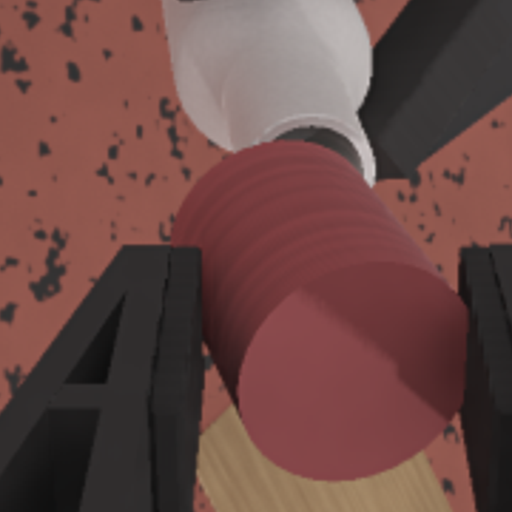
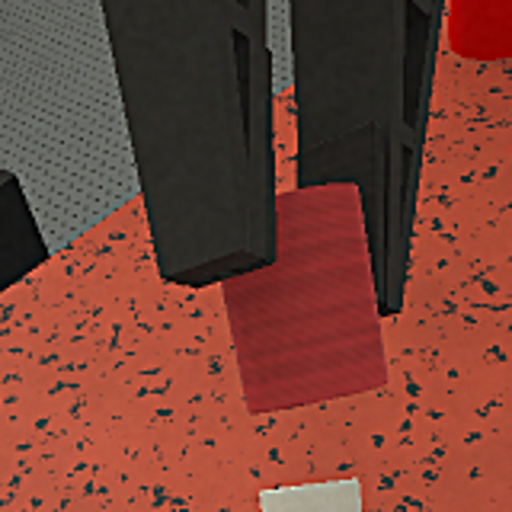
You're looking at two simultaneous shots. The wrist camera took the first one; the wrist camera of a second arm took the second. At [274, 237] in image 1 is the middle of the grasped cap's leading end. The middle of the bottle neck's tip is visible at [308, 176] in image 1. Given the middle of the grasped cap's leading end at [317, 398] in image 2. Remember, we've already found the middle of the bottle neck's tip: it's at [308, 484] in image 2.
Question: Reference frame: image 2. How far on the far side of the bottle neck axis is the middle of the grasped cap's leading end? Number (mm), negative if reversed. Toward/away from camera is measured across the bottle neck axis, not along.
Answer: 4.0
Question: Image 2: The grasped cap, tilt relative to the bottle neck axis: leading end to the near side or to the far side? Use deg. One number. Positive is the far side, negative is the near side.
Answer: 8
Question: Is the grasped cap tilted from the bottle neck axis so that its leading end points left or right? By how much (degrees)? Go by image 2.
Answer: right, 4°
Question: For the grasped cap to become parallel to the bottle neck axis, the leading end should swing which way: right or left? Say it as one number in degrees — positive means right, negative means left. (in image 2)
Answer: -4
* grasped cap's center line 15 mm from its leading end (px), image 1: [324, 317]
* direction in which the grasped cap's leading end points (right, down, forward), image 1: [-0.30, -0.37, 0.88]
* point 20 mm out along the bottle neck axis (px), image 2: [290, 330]
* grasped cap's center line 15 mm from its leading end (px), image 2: [296, 282]
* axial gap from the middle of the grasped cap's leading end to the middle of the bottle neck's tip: 11.3 mm
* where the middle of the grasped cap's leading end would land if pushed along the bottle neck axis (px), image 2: [327, 482]
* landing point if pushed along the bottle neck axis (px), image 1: [260, 182]
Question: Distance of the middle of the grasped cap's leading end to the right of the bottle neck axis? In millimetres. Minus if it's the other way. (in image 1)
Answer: -4.7
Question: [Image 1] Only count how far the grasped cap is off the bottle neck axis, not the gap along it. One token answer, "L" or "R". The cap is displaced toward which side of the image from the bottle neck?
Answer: L
